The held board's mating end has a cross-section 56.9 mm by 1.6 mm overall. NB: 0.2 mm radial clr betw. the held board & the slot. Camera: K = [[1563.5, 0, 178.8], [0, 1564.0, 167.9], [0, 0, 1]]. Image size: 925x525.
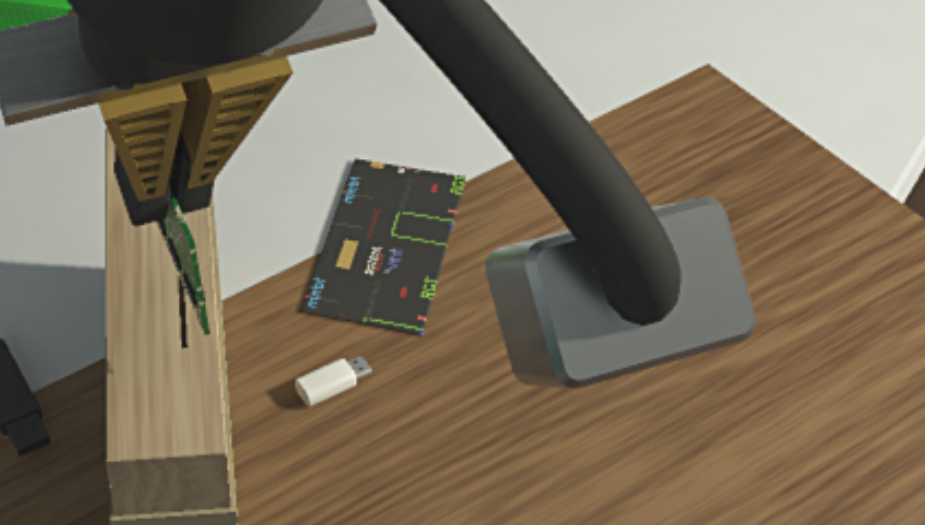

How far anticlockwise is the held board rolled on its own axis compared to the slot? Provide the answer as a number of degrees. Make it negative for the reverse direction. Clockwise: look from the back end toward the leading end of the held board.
16

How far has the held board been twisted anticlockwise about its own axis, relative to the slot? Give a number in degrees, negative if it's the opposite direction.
16

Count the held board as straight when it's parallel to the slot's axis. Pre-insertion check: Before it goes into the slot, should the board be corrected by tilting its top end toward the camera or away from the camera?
Its top end should be tilted 4° away from the camera.

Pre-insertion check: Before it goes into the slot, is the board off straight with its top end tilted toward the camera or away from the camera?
Its top end is tilted 4° toward the camera.

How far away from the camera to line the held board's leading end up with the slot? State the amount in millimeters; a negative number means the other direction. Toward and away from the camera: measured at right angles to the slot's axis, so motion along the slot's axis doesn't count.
10.5

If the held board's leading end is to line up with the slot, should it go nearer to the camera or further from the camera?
Further

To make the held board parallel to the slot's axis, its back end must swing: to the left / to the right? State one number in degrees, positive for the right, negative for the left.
3

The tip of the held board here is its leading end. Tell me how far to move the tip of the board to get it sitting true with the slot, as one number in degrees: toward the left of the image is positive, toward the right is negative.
3°

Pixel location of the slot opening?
(180, 278)

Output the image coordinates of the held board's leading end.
(177, 264)

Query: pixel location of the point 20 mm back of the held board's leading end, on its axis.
(169, 221)

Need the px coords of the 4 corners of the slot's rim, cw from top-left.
(174, 214), (180, 214), (187, 346), (181, 347)

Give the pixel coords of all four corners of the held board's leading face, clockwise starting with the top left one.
(147, 202), (152, 200), (209, 332), (204, 334)

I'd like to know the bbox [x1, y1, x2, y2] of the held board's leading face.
[147, 200, 209, 334]

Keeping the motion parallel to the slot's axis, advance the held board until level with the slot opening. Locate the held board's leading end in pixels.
(181, 303)

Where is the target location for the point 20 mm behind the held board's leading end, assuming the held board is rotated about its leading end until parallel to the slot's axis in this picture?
(172, 217)
